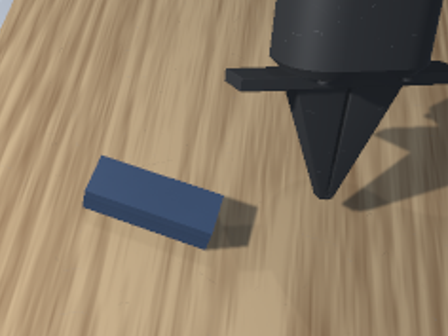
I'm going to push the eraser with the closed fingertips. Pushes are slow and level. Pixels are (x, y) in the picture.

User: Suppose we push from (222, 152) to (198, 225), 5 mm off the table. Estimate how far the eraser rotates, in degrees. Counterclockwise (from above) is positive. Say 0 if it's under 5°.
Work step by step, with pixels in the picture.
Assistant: In the picture, it goes mostly down.
The center of mass is at (151, 201).
The push's line passes right of the center of mass.
Pushing down, right of the center of mass, turns it clockwise.
Answer: -25
